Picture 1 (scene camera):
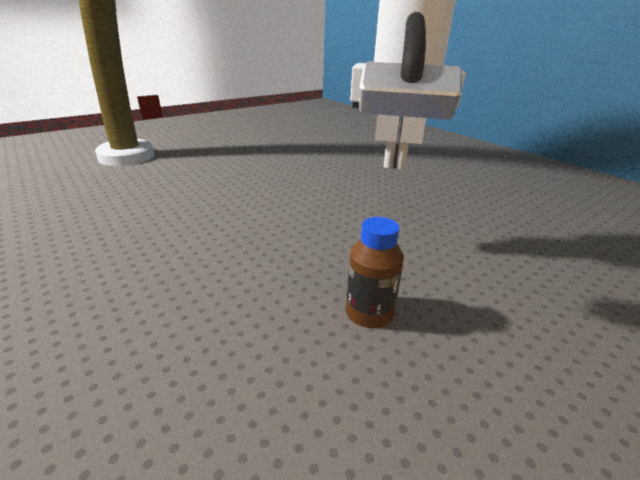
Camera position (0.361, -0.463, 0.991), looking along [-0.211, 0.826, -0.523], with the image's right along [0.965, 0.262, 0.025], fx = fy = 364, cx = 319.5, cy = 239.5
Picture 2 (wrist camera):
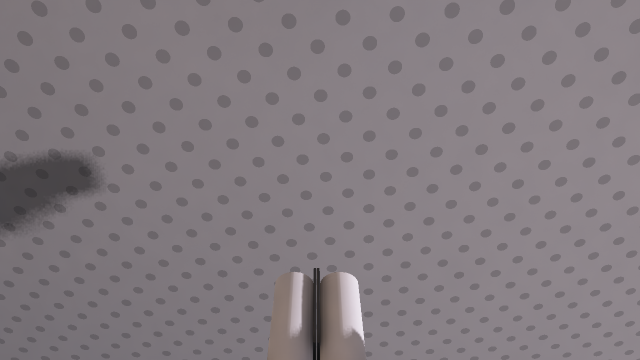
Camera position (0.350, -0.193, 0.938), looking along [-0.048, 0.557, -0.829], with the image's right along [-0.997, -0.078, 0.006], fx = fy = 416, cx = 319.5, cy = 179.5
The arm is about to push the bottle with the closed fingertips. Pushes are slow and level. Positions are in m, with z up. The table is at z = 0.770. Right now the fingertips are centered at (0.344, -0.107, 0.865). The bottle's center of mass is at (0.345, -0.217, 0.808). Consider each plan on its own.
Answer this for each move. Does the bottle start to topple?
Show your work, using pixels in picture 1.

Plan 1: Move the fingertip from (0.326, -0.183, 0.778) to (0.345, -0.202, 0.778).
Center of mass: (374, 276)
Path: (356, 276) to (373, 293)
The push is 0.008 m up, and the edge of the base is 0.021 m past the center of mass.
Tipping takes table friction over about 2.6, and most tables have less.
Answer: No.

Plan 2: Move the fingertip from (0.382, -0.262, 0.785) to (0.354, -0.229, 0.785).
Center of mass: (374, 276)
Path: (411, 345) to (380, 308)
The push is 0.015 m up, and the edge of the base is 0.021 m past the center of mass.
Tipping takes table friction over about 1.4, and most tables have less.
Answer: No.
